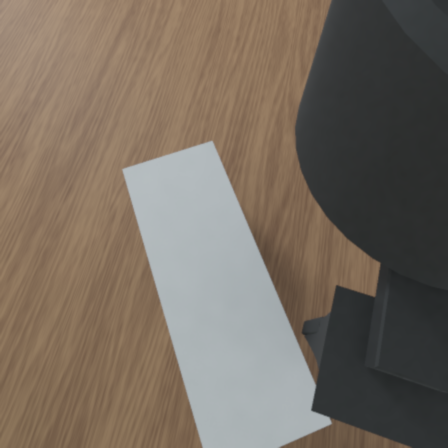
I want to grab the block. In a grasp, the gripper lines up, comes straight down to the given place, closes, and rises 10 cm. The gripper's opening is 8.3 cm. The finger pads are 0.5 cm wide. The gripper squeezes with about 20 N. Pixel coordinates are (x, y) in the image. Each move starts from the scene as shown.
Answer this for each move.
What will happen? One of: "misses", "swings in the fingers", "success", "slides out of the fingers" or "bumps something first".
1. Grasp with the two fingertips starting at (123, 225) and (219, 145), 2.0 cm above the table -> slides out of the fingers
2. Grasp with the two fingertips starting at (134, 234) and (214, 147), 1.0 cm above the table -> slides out of the fingers
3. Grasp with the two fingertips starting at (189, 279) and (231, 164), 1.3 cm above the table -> bumps something first
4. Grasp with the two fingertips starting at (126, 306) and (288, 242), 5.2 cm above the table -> misses
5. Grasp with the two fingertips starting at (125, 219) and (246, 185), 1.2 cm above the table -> success
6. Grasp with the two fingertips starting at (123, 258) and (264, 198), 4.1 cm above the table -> success
